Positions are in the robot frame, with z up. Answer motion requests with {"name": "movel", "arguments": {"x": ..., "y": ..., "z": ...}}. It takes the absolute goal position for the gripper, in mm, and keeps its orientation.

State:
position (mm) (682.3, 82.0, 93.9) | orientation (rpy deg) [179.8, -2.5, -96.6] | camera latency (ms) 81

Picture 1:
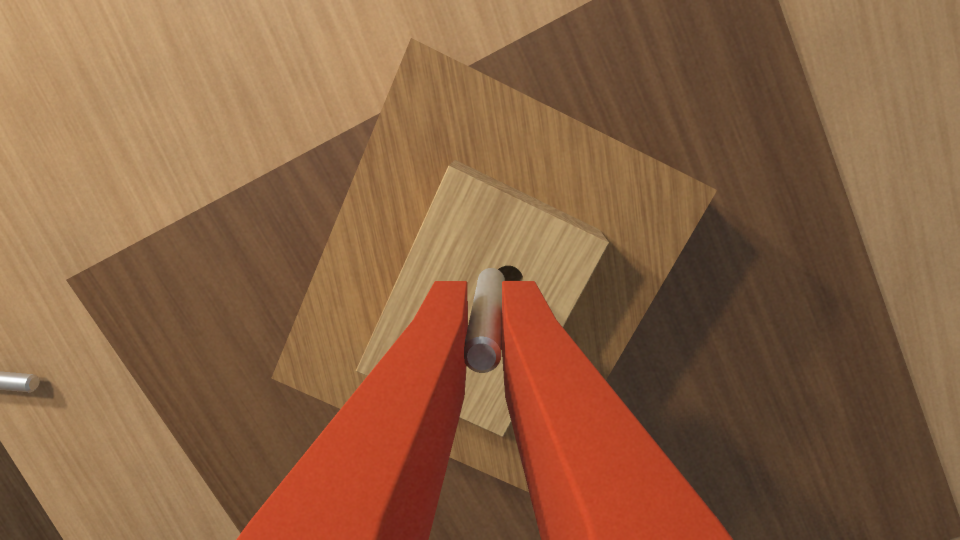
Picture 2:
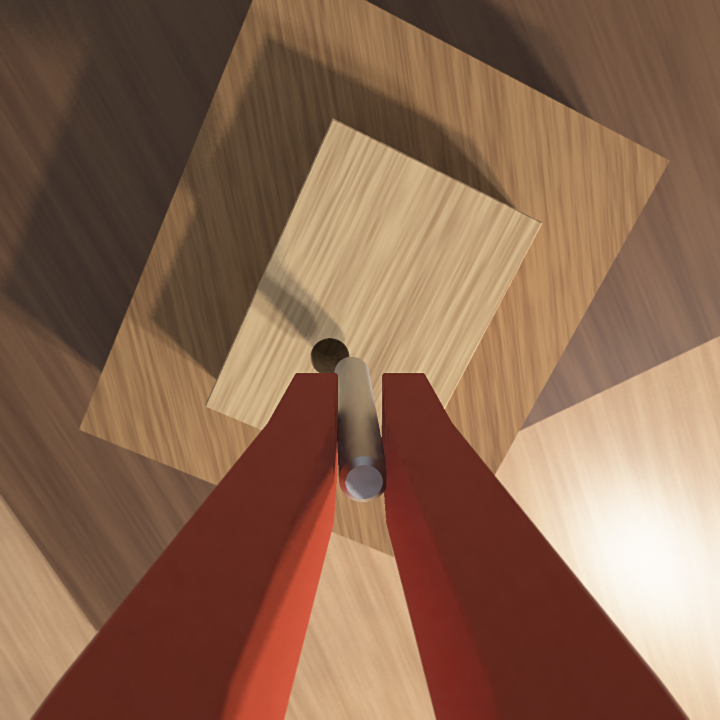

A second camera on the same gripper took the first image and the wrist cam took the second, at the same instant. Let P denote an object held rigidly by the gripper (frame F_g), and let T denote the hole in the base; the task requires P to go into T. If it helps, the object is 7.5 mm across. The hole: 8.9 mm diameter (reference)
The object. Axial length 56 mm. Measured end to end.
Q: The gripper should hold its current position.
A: {"name": "movel", "arguments": {"x": 682.3, "y": 82.0, "z": 93.9}}
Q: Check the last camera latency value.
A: 81 ms
